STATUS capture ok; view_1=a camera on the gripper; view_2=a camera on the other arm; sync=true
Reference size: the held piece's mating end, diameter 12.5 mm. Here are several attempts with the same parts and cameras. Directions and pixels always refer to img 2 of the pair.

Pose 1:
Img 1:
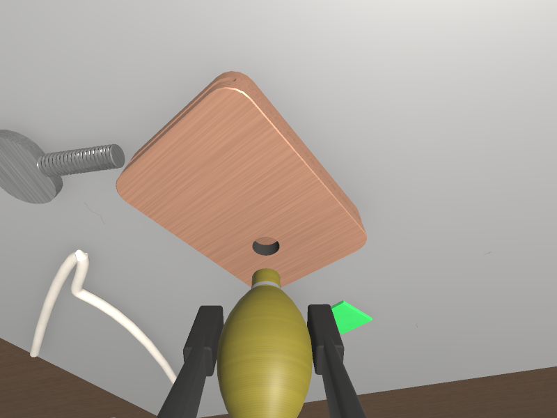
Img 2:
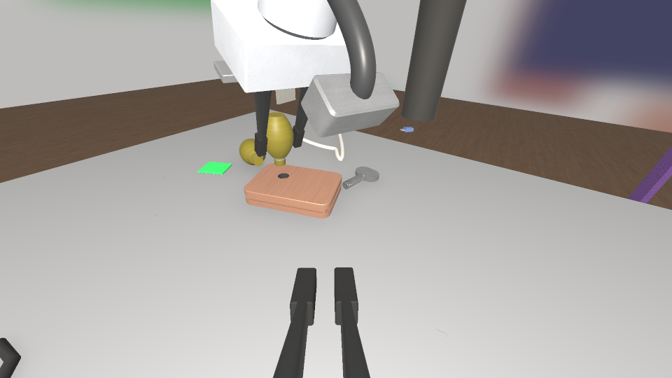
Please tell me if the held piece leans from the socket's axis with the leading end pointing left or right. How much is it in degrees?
0.0°
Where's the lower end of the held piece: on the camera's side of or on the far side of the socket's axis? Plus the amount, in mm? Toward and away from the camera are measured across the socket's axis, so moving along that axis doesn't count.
4.9 mm to the far side
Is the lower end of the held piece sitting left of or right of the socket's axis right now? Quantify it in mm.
2.3 mm left
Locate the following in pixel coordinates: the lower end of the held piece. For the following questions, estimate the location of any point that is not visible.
(280, 163)
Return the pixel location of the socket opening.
(283, 175)
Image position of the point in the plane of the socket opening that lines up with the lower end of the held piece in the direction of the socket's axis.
(281, 173)
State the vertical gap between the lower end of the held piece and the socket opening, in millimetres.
13.3

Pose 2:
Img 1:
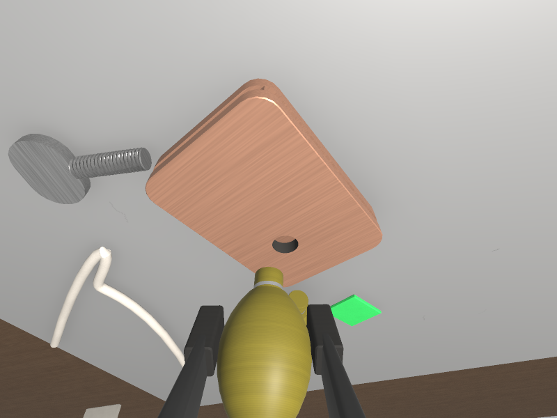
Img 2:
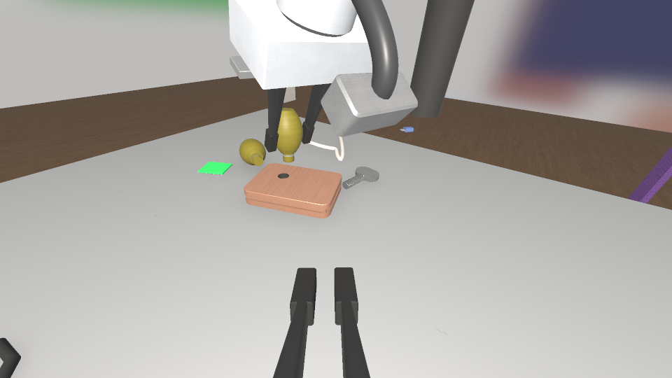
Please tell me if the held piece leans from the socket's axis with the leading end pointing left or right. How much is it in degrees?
0.6° left
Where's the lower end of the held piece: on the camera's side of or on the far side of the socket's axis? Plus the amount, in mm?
2.7 mm to the far side
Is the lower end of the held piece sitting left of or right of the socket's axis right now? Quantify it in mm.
7.4 mm right
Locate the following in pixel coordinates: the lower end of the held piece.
(288, 160)
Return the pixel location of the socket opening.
(283, 175)
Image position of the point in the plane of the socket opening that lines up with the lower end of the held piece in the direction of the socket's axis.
(289, 174)
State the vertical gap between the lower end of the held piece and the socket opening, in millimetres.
17.9

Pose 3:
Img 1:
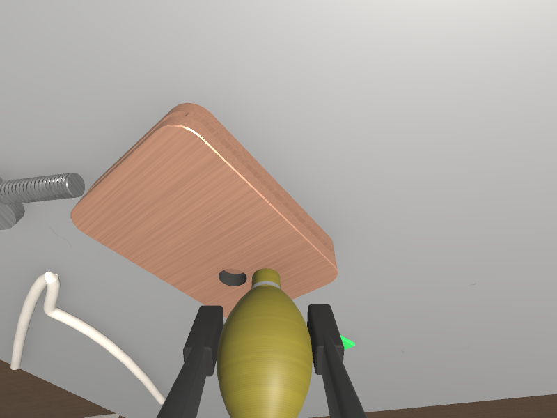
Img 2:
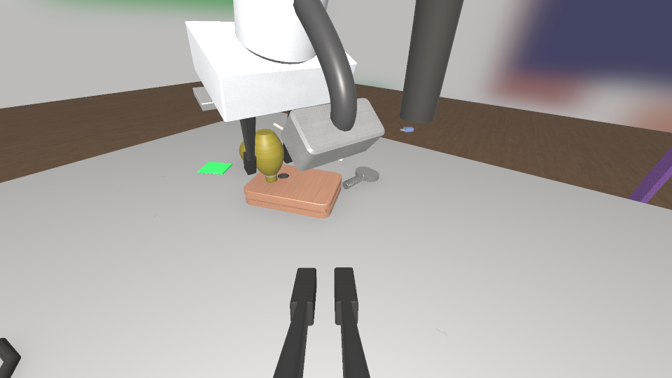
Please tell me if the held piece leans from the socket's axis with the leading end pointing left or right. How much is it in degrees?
1.7° right
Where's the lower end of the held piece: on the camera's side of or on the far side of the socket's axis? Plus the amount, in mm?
7.3 mm to the camera's side
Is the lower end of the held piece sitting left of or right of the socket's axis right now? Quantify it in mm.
13.3 mm left
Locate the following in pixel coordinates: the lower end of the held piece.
(271, 179)
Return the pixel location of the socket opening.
(283, 175)
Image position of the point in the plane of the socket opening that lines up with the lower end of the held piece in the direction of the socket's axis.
(271, 180)
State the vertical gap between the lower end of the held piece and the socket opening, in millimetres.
0.3
